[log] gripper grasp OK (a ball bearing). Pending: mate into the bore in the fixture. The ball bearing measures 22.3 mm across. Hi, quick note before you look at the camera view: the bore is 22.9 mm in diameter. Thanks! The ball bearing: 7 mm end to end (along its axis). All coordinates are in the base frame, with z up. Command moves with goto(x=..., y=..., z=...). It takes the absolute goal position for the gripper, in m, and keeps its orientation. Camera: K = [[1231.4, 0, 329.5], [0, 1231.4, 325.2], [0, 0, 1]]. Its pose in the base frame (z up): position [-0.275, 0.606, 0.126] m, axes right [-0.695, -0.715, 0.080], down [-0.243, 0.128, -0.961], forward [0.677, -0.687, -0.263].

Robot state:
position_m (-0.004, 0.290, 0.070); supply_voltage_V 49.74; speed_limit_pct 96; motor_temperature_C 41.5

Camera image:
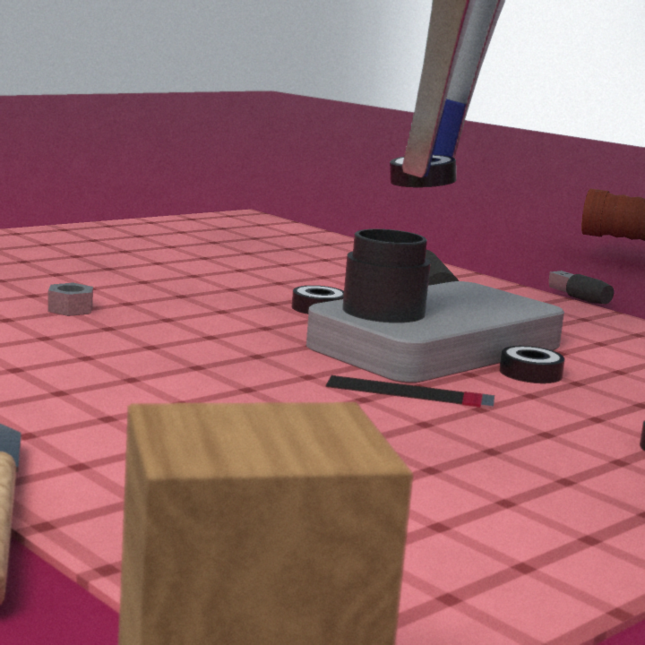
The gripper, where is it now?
(-0.004, 0.290, 0.070)
